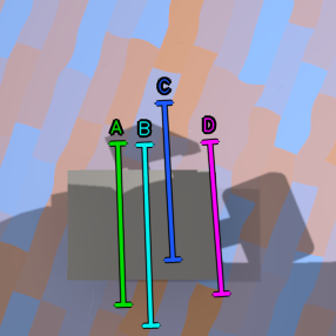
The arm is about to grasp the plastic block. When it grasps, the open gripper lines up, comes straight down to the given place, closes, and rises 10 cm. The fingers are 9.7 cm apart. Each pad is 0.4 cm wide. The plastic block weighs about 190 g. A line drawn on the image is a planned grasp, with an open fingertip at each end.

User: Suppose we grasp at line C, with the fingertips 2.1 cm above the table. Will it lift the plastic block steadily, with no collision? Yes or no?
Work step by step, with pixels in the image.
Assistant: Open fingertips: (164, 103) and (172, 259)
Way in: a finger hits the plastic block at (171, 261).
Answer: No
